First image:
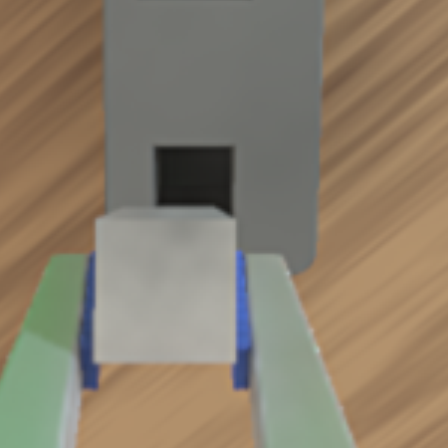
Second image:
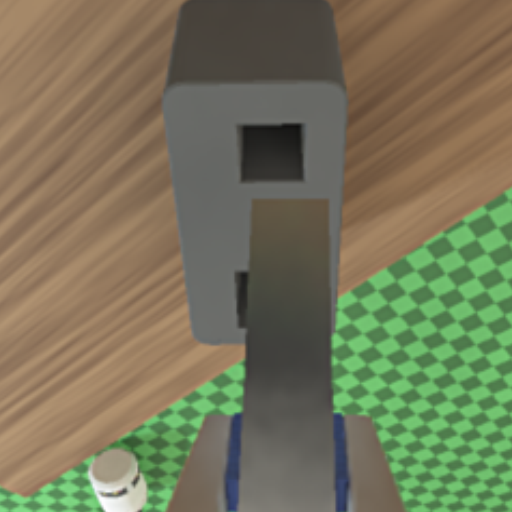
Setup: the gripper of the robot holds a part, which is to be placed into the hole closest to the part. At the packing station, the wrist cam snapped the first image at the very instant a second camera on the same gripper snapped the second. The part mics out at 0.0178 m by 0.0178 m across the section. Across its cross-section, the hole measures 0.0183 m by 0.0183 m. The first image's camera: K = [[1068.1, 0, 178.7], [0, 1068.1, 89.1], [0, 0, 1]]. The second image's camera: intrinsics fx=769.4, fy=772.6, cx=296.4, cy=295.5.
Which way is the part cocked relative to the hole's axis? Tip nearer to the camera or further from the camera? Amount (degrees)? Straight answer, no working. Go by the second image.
15.8° nearer

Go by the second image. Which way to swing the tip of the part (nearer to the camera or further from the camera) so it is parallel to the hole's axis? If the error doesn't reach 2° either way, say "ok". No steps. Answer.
Further

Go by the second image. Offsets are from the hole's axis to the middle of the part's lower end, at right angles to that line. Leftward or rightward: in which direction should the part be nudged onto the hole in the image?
Leftward

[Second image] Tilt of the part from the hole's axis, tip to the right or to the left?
Right

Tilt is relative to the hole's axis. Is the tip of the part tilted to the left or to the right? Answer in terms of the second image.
The tip is tilted to the right.

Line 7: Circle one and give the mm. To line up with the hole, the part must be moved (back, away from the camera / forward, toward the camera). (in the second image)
Back, away from the camera, 4 mm
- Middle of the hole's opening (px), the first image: (193, 185)
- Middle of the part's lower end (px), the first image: (168, 252)
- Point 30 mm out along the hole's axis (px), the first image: (189, 226)
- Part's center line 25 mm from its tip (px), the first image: (167, 261)
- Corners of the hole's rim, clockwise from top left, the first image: (153, 146), (233, 147), (232, 224), (153, 223)
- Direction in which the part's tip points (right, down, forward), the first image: [0.00, 0.09, 1.00]
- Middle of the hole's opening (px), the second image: (272, 153)
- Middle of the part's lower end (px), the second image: (290, 222)
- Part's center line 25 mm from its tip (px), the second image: (289, 312)
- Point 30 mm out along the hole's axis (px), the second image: (273, 220)
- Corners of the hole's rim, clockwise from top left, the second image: (237, 125), (305, 124), (304, 180), (240, 181)
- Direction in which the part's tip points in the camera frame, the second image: [0.00, -0.86, 0.52]
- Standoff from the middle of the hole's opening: 36 mm
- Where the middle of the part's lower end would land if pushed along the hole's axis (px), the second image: (286, 142)
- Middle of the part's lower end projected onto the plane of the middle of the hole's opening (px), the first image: (175, 200)

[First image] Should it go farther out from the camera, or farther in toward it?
Farther in toward the camera, 4 mm.

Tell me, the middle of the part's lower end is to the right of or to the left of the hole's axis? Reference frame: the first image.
Left
